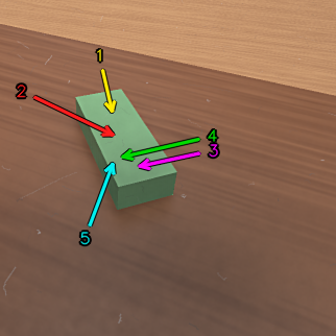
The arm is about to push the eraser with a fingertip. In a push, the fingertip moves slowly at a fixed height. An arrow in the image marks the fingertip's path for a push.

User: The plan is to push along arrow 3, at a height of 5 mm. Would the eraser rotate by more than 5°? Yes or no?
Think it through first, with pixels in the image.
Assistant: The push goes from (198, 153) to (140, 166).
In the image, it goes mostly left.
The center of mass is at (119, 141).
The push's line passes below the center of mass.
Pushing left, below the center of mass, turns it clockwise.
Answer: Yes
